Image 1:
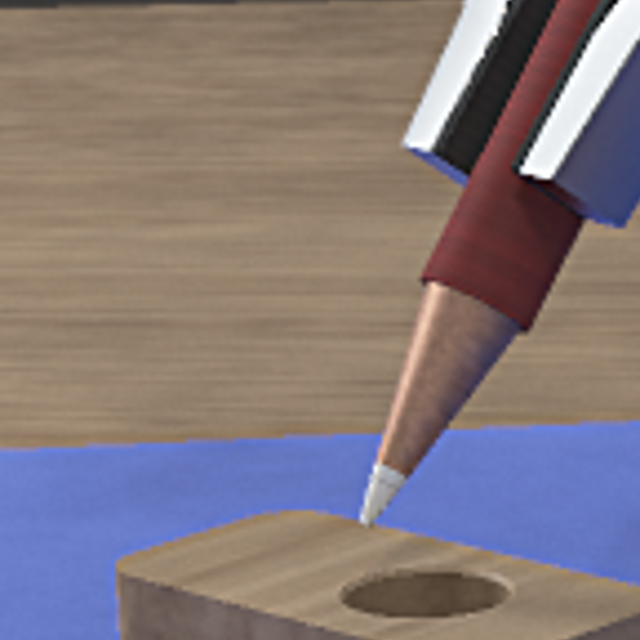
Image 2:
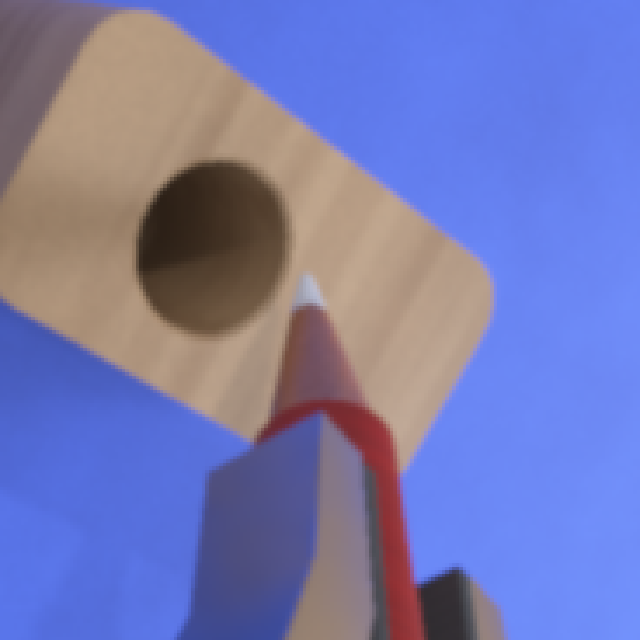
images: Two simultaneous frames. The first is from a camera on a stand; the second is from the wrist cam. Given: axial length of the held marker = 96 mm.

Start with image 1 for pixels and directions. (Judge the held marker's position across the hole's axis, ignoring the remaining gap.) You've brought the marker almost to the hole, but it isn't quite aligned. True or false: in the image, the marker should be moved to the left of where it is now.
False
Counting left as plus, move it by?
-6.2 mm
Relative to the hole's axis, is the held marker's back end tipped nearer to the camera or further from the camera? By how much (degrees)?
further, 20°
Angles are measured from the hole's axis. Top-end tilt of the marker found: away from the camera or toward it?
The top end is tilted 20° away from the camera.
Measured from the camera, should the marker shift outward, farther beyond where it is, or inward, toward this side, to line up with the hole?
Inward
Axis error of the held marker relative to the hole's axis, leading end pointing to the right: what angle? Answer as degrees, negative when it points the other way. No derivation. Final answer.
-29
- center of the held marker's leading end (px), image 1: [364, 525]
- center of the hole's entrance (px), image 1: [427, 591]
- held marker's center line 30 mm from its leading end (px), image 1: [492, 270]
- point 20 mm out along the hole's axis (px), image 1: [418, 405]
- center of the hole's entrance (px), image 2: [215, 250]
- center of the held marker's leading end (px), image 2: [305, 279]
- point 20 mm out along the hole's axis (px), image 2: [319, 292]
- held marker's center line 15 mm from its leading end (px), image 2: [315, 376]
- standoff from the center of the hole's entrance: 6.5 mm
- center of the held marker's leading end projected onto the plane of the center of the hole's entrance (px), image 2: [272, 266]
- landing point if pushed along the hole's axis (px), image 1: [367, 584]
